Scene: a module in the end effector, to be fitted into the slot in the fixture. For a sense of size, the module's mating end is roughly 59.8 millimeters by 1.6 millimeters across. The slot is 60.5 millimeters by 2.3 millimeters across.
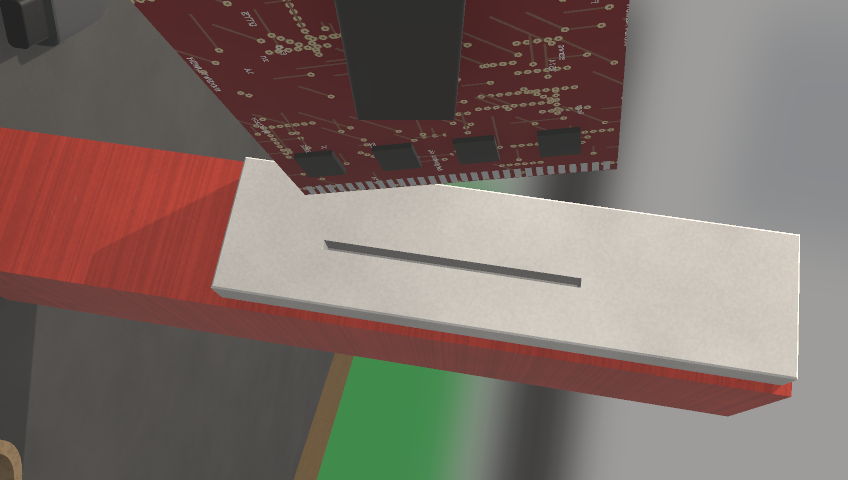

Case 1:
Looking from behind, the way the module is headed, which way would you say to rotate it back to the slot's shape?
Clockwise.
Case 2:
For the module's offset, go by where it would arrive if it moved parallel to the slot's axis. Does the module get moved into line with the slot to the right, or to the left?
left
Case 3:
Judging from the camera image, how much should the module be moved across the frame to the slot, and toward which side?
1 mm toward the left
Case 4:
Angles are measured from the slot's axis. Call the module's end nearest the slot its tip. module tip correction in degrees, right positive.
-9
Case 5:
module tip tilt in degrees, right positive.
9
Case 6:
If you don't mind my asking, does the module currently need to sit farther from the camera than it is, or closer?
closer
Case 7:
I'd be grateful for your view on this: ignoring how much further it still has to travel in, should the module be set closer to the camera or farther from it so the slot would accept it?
closer
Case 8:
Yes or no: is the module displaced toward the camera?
No
